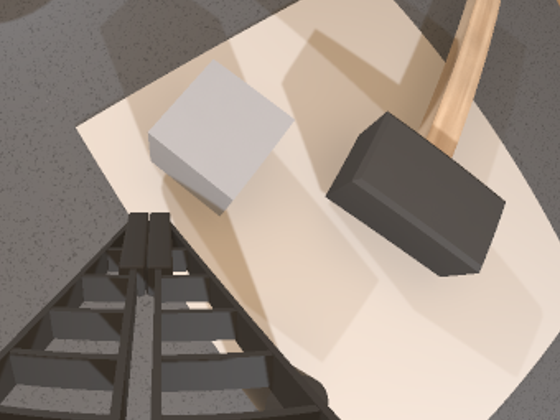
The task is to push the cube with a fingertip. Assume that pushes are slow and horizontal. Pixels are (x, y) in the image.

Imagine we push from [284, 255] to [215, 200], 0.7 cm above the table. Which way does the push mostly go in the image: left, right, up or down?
left

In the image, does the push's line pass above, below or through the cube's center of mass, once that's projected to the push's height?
Below it

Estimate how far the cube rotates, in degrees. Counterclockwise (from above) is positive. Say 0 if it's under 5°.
-16
